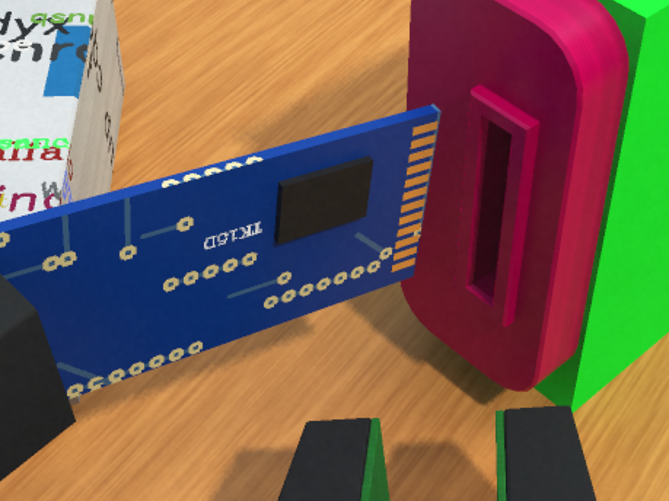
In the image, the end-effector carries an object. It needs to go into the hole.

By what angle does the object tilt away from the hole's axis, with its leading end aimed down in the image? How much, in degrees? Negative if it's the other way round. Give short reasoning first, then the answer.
Leading end at (424, 194)
30 mm back along its center line: (209, 262)
If it were straight, that would be at (237, 312)
The difference has a component of 57.6 px up in the image
At about 8.75 px/mm, that's 57.6 / 8.75 = 6.6 mm
Its rear end leans asin(6.6 / 30) = 13° that way, so its leading end points down in the image
Answer: 13
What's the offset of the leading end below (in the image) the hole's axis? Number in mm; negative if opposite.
-6.8
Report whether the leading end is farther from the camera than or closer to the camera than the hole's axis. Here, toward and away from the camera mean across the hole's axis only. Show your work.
Leading end at (424, 194), hole at (487, 216)
Gap along the axis ≈ 5.6 mm
Pushed straight in, it lands at (454, 174)
Its miss has a component of 4.2 px farther from the camera
Scale that way ≈ 4.39 px/mm
Offset = 4.2 / 4.39 = 1.0 mm
Answer: farther
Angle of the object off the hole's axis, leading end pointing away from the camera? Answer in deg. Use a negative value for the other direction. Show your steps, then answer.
If it were straight, the object would be seen about 57° from end-on
It's seen about 59° from end-on
Its rear end leans 59 - 57 = 2° farther from the camera, so its leading end points closer to the camera
Answer: -2
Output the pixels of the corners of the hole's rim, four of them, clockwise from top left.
(485, 122), (507, 136), (489, 301), (469, 286)
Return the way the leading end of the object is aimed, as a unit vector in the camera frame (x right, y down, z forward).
[0.80, -0.27, 0.53]
